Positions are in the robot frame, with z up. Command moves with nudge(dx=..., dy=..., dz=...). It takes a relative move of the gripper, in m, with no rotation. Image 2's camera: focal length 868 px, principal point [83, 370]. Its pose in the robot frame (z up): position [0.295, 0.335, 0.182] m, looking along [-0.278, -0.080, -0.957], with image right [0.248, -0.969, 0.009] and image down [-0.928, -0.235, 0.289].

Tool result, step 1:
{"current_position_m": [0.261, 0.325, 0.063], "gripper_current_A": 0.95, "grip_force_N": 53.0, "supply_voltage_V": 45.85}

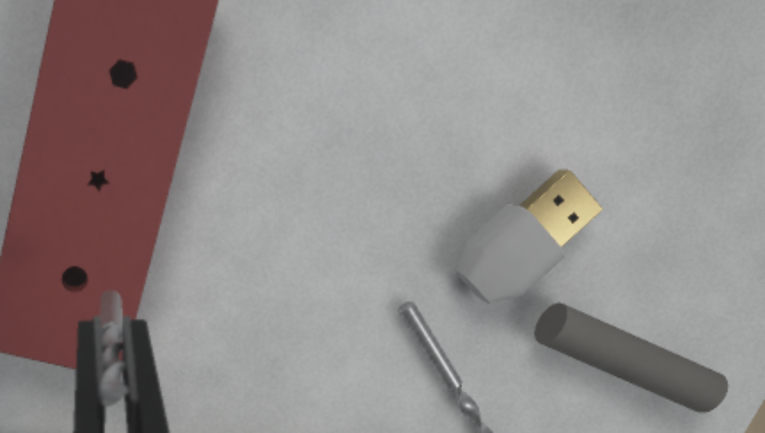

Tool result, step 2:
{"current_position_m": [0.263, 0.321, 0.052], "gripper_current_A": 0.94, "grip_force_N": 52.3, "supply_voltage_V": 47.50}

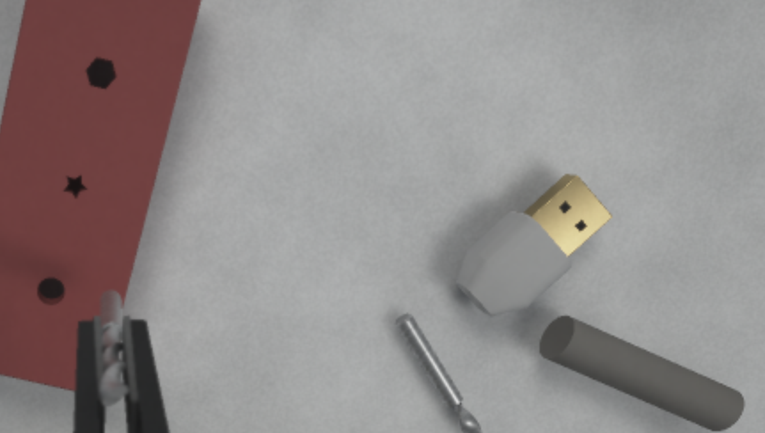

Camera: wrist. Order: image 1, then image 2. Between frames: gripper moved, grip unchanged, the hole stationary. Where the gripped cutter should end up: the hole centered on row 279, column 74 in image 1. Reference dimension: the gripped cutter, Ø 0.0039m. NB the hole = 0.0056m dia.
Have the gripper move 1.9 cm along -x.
nudge(dx=-0.019, dy=0.000, dz=0.000)
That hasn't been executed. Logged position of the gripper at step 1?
[0.261, 0.325, 0.063]
